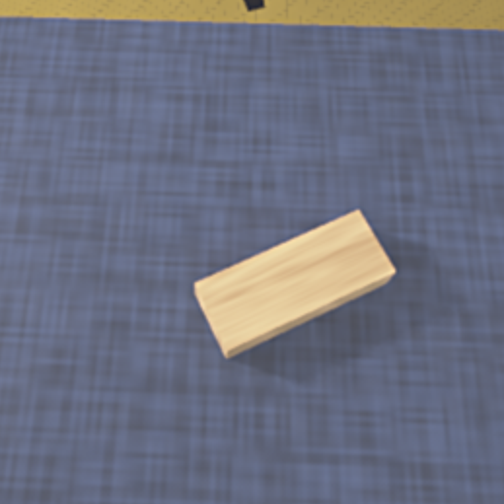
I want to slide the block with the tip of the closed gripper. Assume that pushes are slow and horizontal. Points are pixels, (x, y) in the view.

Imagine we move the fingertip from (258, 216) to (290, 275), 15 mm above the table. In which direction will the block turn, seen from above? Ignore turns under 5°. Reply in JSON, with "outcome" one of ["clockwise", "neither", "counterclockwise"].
{"outcome": "neither"}
